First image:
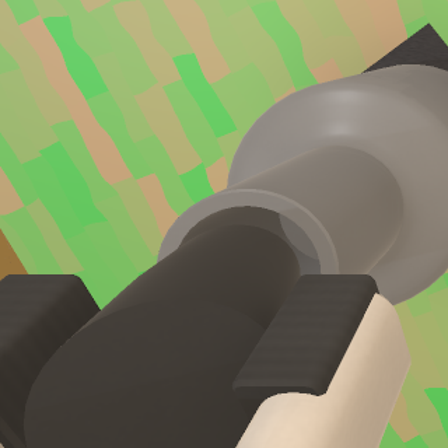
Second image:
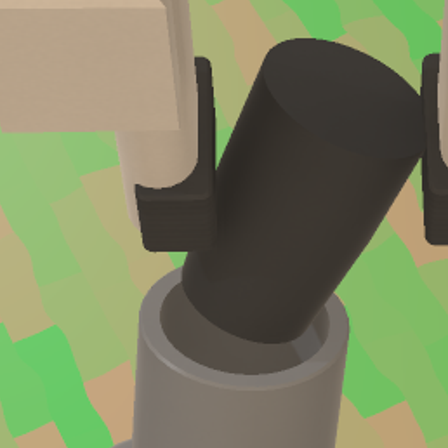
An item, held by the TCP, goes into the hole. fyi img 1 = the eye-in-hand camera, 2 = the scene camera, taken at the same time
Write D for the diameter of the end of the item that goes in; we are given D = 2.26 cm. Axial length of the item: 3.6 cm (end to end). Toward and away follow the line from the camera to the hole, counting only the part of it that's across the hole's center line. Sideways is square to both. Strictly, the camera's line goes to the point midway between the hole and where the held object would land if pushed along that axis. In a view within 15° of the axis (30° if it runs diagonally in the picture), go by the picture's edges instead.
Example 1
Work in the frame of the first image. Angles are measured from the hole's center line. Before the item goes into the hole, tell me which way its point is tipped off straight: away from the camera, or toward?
Away
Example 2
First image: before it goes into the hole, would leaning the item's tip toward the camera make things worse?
no
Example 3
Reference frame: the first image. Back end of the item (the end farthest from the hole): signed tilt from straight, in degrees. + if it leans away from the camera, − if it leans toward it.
-14°
